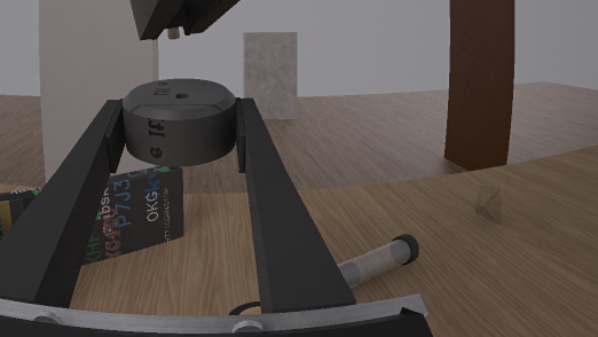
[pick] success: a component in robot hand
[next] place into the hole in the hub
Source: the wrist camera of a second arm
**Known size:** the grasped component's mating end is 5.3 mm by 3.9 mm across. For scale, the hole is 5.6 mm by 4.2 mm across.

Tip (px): (173, 37)
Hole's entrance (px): (182, 95)
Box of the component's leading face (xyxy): [168, 34, 179, 39]
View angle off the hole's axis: 71 degrees
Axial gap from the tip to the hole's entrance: 20 mm
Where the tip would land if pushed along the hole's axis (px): (176, 92)
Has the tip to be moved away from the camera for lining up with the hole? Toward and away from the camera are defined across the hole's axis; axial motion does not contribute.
No
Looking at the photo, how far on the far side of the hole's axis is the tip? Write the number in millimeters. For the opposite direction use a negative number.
+4
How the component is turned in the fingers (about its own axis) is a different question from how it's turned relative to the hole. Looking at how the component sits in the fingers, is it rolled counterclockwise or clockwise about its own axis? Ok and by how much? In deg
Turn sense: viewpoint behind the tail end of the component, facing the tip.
Hard to tell from this view: somewhere between 26 degrees clockwise and 8 degrees counterclockwise. A closer look or another angle would help.
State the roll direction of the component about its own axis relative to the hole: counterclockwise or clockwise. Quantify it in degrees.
Can't tell exactly from this view: probably between 11 degrees clockwise and 24 degrees counterclockwise. I'd look again from closer, or from another side.
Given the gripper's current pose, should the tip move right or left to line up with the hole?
Right
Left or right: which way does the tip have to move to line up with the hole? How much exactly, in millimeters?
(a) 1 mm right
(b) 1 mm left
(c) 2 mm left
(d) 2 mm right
d
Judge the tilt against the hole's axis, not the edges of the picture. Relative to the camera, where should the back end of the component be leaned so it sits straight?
Away from the camera
